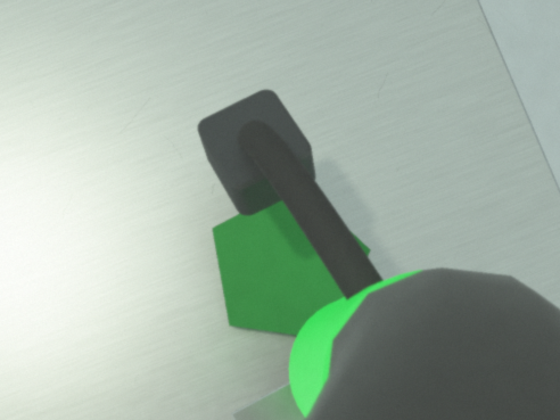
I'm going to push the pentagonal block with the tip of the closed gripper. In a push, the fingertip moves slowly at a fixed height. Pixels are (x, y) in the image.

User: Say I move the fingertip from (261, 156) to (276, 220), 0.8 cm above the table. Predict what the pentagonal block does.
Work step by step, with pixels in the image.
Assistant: In the image, it goes mostly down.
The center of mass is at (286, 265).
The push's line passes through the center of mass.
Pushing down, through the center of mass, slides it with almost no turn.
Answer: It slides along with almost no turn.
